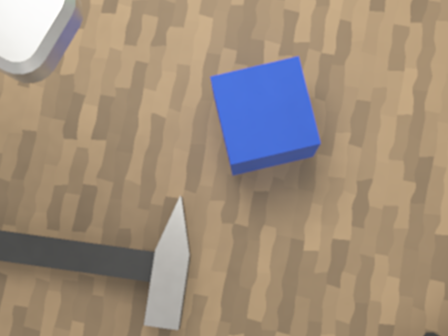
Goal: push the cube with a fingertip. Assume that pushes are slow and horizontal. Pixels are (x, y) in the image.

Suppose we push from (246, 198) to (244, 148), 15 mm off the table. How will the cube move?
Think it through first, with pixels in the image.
In the image, it goes mostly up.
The center of mass is at (264, 118). Projected to the push's height, it's at (263, 122).
The push's line passes left of the center of mass.
Pushing up, left of the center of mass, turns it clockwise.
Answer: It slides, and turns clockwise by about 25° (seen from above).
